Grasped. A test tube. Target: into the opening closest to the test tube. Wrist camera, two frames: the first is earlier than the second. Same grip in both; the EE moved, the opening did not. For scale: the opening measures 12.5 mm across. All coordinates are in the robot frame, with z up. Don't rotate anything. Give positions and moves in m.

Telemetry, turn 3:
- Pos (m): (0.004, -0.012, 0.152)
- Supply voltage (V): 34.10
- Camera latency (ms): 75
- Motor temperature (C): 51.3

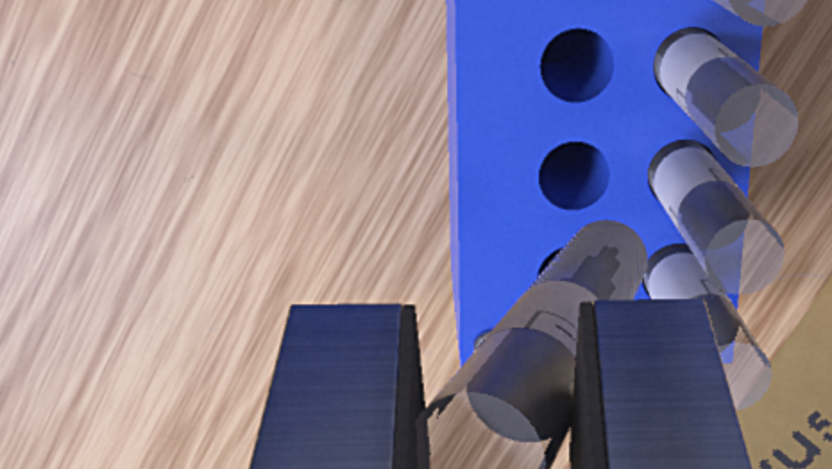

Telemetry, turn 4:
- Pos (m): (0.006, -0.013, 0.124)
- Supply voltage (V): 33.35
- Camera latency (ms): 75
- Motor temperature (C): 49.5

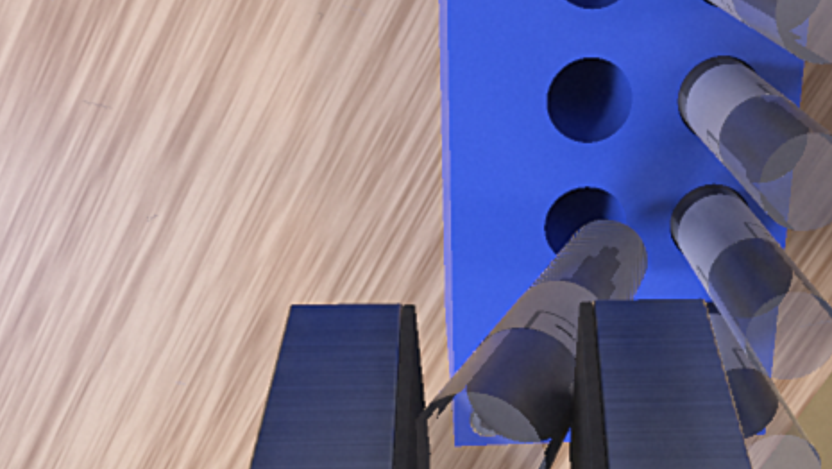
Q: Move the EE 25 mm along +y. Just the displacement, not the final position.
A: (0.000, 0.025, 0.000)
